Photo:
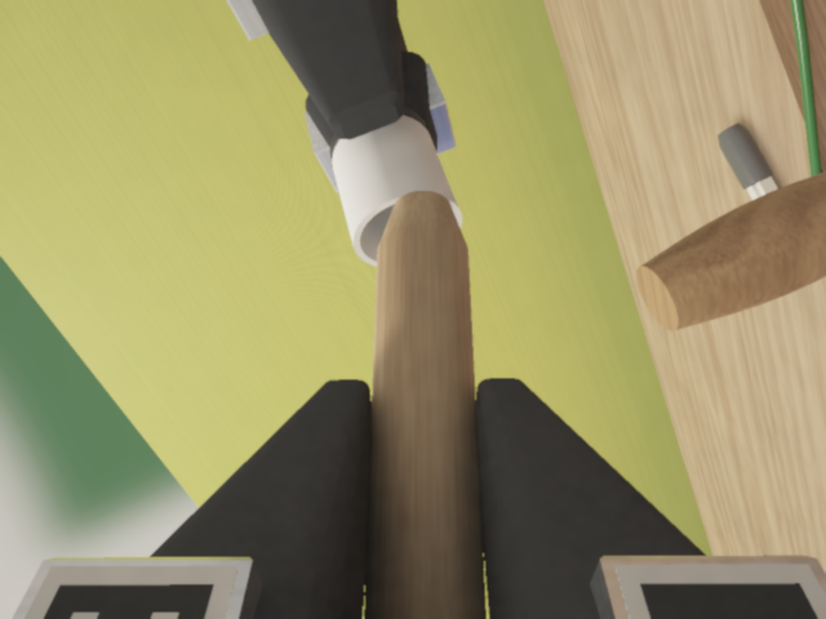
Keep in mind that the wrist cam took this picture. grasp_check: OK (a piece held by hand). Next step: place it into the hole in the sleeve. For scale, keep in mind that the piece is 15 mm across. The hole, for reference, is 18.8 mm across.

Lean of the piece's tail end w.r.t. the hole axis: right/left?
left
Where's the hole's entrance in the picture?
[408, 233]
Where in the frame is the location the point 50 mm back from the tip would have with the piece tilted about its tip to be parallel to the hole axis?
[526, 498]
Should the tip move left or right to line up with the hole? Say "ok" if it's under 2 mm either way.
left
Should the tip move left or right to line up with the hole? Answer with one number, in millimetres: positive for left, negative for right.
3.9
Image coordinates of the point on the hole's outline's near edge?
[396, 203]
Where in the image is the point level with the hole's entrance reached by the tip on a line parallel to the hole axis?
[418, 196]
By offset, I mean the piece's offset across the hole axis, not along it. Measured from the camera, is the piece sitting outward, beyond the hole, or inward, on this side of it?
Inward
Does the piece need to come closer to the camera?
No.
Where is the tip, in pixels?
[422, 208]
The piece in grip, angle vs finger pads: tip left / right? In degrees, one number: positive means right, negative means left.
0
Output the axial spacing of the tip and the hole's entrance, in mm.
2.9 mm
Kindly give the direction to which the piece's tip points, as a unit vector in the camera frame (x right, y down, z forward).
[0.00, -0.90, 0.44]
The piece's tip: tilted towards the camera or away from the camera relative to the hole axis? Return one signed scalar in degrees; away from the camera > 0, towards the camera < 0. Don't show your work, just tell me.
-2
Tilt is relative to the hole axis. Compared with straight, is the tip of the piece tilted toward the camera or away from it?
The tip is tilted 2° toward the camera.
